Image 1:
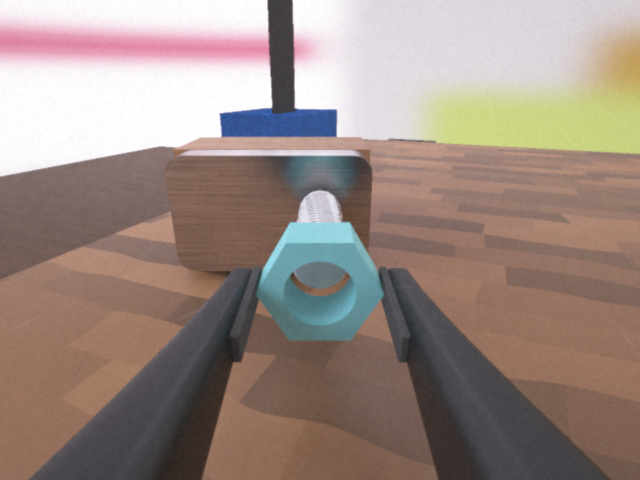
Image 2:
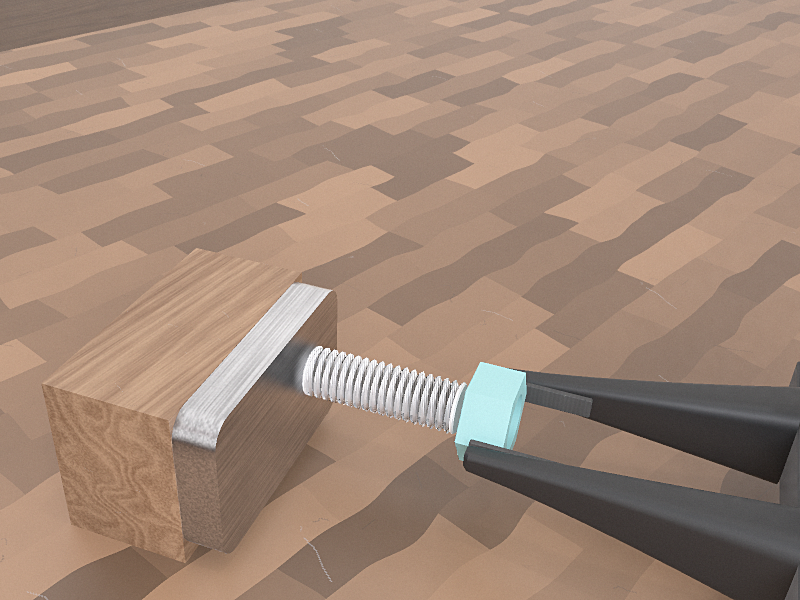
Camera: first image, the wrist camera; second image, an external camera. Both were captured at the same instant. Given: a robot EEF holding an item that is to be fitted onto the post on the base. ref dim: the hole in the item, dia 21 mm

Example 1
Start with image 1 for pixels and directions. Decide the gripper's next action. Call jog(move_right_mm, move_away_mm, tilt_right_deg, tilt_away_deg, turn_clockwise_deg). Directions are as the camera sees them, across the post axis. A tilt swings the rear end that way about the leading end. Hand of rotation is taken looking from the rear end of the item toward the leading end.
jog(0.0, 0.2, 0, 0, 0)
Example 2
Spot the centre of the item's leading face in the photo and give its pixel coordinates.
[320, 268]
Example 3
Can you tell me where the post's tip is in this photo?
[320, 264]
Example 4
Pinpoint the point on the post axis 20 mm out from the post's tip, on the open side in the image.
[319, 294]
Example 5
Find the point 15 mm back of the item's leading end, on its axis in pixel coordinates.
[319, 291]
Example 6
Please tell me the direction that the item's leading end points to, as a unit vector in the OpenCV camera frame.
[0.00, -0.38, 0.93]
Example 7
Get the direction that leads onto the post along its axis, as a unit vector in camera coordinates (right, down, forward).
[0.00, -0.38, 0.93]
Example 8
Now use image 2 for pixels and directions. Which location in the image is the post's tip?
[460, 409]
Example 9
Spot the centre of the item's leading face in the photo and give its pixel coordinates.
[469, 410]
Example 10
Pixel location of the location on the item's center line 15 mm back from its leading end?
[509, 421]
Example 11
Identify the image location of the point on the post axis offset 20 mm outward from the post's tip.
[513, 422]
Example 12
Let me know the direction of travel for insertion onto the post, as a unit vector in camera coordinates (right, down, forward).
[-0.94, -0.22, 0.27]
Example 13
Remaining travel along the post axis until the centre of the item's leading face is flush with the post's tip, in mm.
3.3 mm
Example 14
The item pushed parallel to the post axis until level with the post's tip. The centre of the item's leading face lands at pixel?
[460, 408]
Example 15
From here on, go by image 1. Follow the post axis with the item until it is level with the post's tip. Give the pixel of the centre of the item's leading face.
[320, 263]
